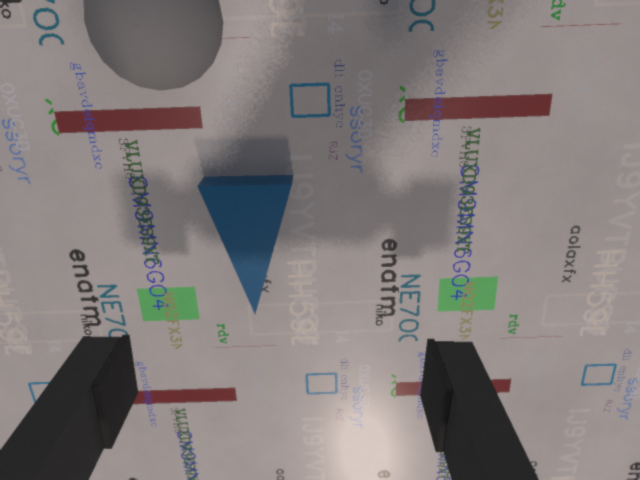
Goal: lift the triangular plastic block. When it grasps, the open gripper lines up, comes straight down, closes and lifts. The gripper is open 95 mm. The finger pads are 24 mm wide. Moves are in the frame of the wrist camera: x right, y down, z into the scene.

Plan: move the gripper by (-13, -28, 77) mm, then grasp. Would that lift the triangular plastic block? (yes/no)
yes

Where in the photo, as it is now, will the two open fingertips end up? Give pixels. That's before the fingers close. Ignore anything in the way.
(166, 265) and (364, 269)

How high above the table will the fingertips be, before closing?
6 mm
